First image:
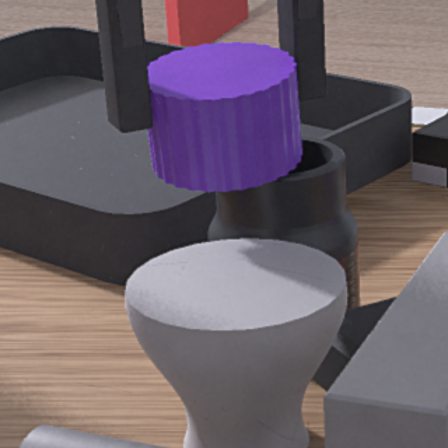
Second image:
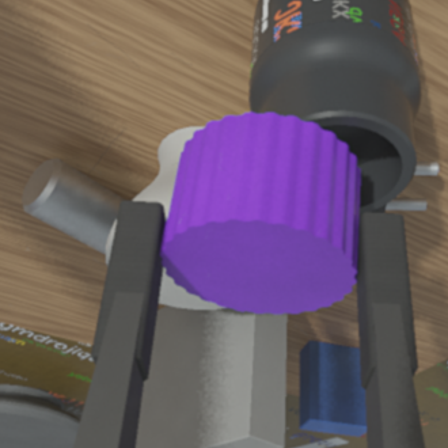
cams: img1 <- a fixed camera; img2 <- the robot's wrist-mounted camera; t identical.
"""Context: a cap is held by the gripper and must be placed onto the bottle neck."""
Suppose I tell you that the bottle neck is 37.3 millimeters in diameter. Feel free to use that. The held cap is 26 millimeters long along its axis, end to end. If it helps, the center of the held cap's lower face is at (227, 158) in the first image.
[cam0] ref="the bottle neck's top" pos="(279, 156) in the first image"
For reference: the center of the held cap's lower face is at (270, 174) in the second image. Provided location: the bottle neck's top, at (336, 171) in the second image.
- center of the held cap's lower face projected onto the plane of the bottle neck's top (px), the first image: (227, 166)
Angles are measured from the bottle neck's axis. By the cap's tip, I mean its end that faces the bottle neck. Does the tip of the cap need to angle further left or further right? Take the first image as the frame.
Further left
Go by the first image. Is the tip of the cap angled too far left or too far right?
Too far right
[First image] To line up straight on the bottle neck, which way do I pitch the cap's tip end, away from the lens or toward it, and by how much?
Toward the lens, 5°
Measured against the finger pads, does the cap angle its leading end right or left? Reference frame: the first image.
right
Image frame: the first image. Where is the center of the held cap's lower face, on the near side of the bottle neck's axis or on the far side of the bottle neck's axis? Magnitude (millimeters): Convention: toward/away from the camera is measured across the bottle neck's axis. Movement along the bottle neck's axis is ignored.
near side, 5.7 mm
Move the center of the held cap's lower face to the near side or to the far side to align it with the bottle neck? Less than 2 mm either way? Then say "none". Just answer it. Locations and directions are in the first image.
far side
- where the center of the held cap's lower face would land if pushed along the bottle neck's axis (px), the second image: (270, 167)
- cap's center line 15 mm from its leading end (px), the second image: (263, 229)
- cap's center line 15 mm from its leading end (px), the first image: (222, 108)
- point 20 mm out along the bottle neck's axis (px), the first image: (275, 87)
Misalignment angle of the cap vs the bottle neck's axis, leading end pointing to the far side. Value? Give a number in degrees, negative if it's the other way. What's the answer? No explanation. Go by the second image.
-4
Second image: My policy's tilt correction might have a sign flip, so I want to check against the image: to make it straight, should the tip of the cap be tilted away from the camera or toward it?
The tip should be tilted away from the camera.
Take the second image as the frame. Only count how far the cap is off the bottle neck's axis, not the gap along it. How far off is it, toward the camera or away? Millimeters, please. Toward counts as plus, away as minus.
+1.4 mm
